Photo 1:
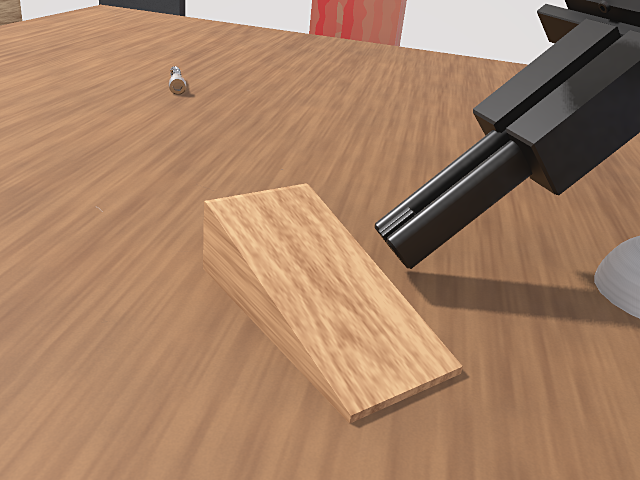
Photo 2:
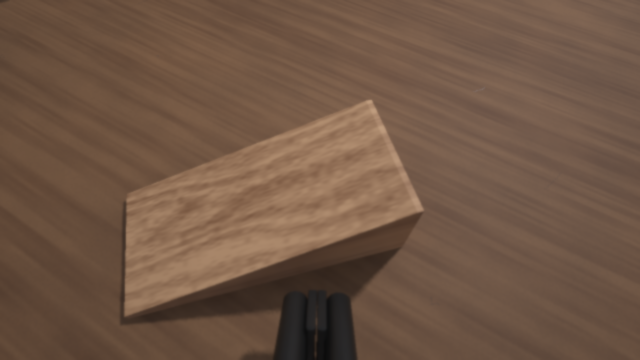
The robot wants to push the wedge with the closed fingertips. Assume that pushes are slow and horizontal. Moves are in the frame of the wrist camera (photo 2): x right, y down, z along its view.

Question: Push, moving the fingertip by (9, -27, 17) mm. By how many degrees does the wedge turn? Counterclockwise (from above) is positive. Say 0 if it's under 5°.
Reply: 18
